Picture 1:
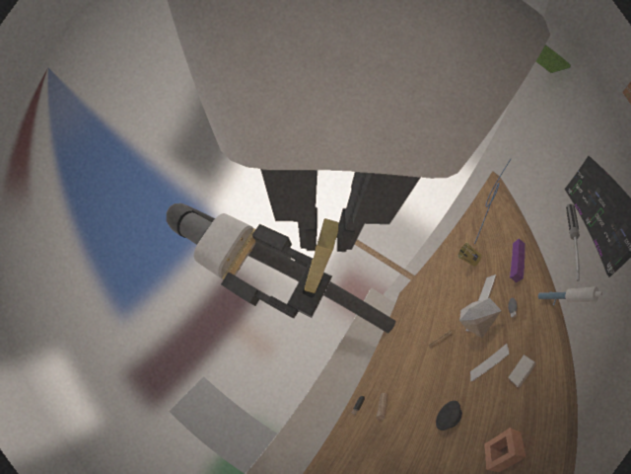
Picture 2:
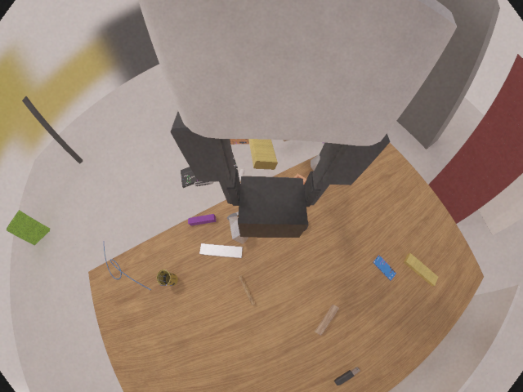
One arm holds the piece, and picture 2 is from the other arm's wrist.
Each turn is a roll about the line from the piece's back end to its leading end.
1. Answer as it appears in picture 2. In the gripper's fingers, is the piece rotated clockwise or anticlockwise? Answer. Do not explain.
Anticlockwise
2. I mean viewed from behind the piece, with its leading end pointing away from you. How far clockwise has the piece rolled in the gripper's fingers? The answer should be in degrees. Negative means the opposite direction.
12.8
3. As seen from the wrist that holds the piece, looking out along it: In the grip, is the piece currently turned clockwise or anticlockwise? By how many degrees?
12.8° clockwise
